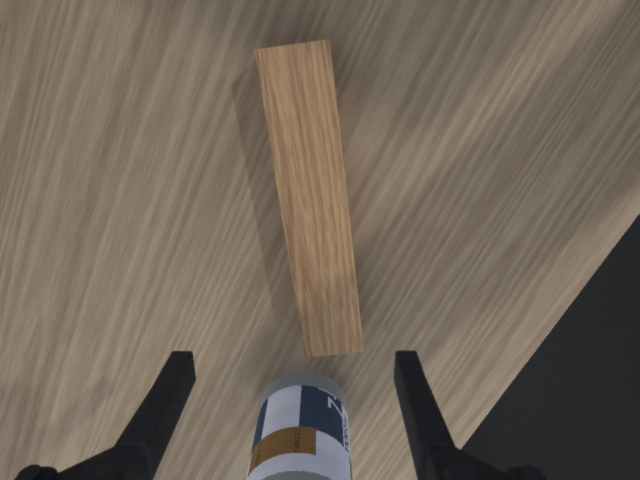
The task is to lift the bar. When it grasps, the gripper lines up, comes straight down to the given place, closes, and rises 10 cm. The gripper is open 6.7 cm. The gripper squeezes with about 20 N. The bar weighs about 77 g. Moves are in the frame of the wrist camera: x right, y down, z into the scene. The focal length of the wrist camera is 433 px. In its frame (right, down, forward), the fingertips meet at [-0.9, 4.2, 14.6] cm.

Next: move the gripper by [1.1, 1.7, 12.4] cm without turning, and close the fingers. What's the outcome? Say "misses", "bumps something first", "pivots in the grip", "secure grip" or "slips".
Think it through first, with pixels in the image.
Open fingertips: [270, 335] and [378, 335]
Their height above the table: 0.8 cm
Way in: clear.
The fingers overlap it by 1.4 cm from their tips.
Width at the pads: 3.5 cm
Once gripped, the pads press on it head-on.
Weight: about 77 g
Center of mass: [316, 213], 8.2 cm horizontally from the middle of where it's gripped
The pads can hold that.
Answer: secure grip

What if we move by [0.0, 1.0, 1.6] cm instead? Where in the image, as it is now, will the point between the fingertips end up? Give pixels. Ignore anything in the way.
[296, 380]

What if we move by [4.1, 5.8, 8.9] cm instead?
[379, 425]

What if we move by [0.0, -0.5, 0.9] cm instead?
[295, 345]
